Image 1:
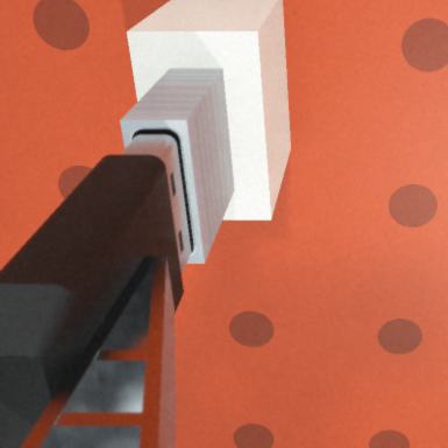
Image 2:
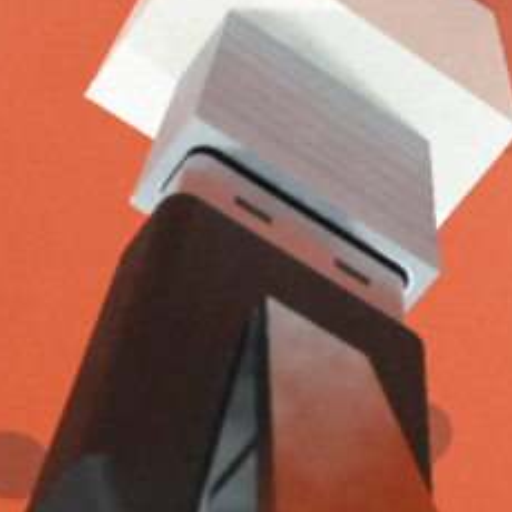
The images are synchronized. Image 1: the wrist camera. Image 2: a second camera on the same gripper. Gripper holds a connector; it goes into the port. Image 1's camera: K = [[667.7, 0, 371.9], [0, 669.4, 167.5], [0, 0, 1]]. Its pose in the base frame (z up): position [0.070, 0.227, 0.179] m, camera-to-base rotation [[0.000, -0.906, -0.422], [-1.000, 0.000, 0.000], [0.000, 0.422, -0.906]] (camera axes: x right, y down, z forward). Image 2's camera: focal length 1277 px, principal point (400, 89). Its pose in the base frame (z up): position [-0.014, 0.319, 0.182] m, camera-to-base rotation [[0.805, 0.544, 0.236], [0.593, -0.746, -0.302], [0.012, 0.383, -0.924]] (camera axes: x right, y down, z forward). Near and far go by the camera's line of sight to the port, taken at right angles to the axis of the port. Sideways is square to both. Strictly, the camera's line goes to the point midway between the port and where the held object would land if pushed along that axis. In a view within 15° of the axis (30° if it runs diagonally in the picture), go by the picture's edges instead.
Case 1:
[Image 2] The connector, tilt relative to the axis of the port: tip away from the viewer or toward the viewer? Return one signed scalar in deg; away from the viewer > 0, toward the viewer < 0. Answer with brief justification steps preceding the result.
If it were straight, the connector would be seen about 30° from end-on
It's seen about 30° from end-on
Its tail end leans 30 - 30 = 0°
Answer: 0
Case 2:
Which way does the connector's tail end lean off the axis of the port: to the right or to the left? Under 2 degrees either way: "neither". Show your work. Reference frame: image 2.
Tip at (283, 244)
10 mm back along its center line: (275, 299)
If it were straight, that would be at (275, 300)
The difference has a component of 0.3 px to the right
At about 11.3 px/mm, that's 0.3 / 11.3 = 0.0 mm
Its tail end leans asin(0.0 / 10) = 0° that way
Answer: neither
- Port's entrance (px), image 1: (164, 195)
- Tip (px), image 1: (163, 199)
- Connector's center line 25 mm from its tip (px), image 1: (113, 280)
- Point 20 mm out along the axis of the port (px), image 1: (127, 256)
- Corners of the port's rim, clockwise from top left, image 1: (130, 129), (178, 129), (195, 256), (151, 256)
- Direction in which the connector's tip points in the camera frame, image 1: [0.00, -0.42, 0.91]
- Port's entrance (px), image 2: (286, 238)
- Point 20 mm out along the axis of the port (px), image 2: (269, 357)
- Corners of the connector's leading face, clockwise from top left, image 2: (195, 145), (411, 282), (365, 336), (151, 205)
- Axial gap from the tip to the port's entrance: 1.2 mm
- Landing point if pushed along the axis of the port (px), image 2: (284, 238)
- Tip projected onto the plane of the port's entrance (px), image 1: (165, 196)
